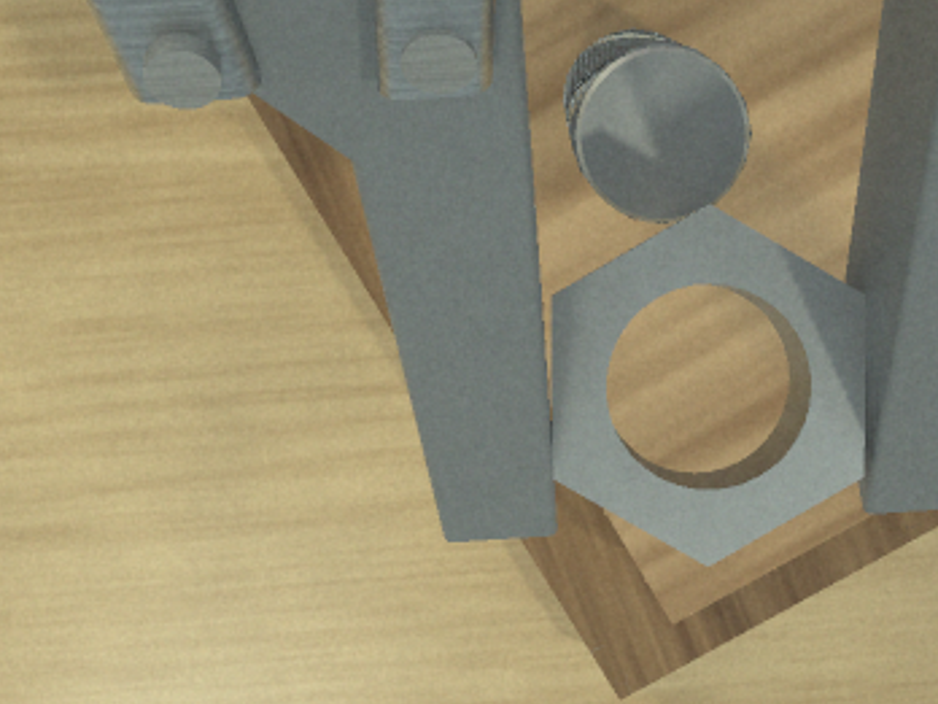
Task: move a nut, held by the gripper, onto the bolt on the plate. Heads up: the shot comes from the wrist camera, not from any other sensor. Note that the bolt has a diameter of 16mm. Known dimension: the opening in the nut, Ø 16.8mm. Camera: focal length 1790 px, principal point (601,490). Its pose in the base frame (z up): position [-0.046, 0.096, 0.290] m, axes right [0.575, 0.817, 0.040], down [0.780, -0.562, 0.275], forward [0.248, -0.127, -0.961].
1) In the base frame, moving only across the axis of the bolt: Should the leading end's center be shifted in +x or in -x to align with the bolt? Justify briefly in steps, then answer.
Move right ≈ -2.8 mm, along [0.58, 0.82, 0.00]
Move down in the image ≈ -20.9 mm, along [0.82, -0.58, 0.00]
x: -2.8 × 0.58 + -20.9 × 0.82 = -18.8 mm
So: -x
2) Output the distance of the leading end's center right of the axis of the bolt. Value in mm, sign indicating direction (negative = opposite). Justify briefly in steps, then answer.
Leading end at (695,378), bolt at (663,136)
Gap along the axis ≈ 4.0 mm
Pushed straight on, it lands at (691,369)
Its miss has a component of 30.7 px right
Scale that way ≈ 11.13 px/mm
Offset = 30.7 / 11.13 = 2.8 mm
So: 2.8
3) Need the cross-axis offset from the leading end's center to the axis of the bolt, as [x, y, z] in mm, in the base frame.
[-18.7, 9.8, 0.0]
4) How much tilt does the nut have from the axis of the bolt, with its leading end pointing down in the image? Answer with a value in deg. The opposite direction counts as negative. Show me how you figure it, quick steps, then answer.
Leading end at (695,378)
10 mm back along its center line: (705,385)
If it were straight, that would be at (706,404)
The difference has a component of 19.2 px up in the image
At about 11.68 px/mm, that's 19.2 / 11.68 = 1.6 mm
Its rear end leans asin(1.6 / 10) = 9° that way, so its leading end points down in the image
So: 9
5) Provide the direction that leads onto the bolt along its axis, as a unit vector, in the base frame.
[0.00, 0.00, -1.00]
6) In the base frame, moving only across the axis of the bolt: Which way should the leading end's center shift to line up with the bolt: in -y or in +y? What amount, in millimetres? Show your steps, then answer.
Move right ≈ -2.8 mm, along [0.58, 0.82, 0.00]
Move down in the image ≈ -20.9 mm, along [0.82, -0.58, 0.00]
y: -2.8 × 0.82 + -20.9 × -0.58 = 9.8 mm
So: 9.8 mm +y
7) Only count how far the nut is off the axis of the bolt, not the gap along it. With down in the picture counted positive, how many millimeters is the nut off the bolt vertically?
20.9 mm
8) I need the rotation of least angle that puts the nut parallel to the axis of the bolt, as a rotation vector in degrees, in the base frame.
[5, 8, 0]
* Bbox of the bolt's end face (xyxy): [581, 52, 744, 218]
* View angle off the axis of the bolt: 6°
